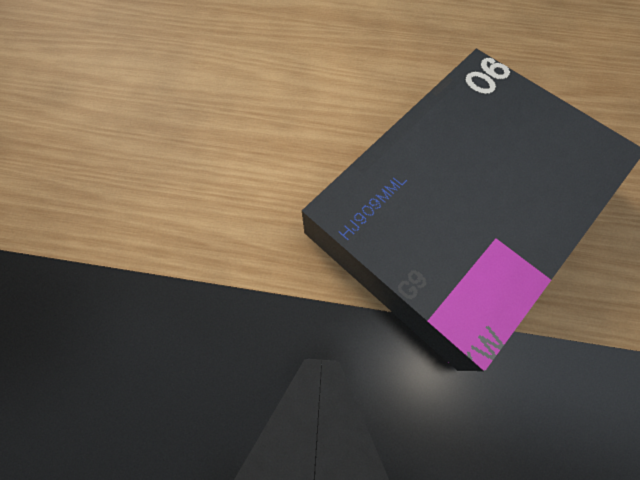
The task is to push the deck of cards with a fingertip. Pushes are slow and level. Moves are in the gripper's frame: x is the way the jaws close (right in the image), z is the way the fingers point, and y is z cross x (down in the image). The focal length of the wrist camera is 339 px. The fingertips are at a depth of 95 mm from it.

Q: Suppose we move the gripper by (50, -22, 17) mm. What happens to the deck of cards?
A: It slides, and turns counterclockwise by about 20° (seen from above).

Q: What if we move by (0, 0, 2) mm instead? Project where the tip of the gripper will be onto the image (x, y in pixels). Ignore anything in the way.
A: (321, 362)

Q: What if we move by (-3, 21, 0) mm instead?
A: (307, 425)
